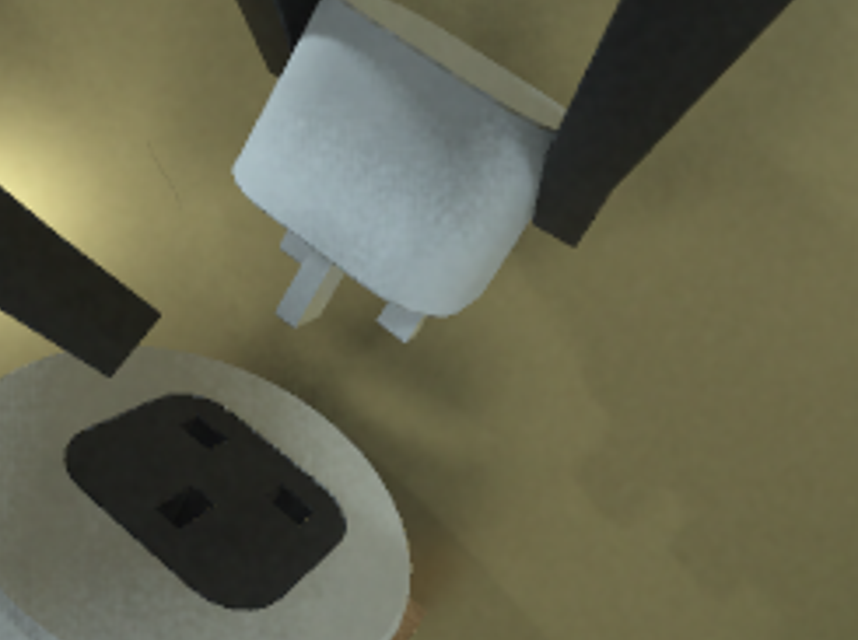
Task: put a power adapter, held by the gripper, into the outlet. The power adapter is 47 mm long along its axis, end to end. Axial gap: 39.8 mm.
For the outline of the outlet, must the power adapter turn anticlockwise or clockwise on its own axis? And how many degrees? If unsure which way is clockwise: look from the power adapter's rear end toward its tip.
clockwise, 3°
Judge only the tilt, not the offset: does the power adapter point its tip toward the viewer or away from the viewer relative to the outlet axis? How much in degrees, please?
away, 1°
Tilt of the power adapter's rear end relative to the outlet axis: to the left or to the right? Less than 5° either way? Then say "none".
none
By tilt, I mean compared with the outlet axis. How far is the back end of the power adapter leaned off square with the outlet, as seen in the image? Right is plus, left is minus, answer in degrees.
2°
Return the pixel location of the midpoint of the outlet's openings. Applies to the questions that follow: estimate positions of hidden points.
x=214, y=487
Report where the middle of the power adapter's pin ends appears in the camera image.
x=319, y=305
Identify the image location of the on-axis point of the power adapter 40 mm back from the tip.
x=441, y=97
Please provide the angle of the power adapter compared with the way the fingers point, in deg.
54°
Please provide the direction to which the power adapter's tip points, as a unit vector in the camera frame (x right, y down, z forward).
[-0.50, 0.82, 0.26]
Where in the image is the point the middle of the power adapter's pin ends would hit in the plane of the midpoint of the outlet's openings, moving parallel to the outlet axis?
x=222, y=490
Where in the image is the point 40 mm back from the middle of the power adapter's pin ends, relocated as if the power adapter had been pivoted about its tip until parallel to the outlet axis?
x=431, y=91
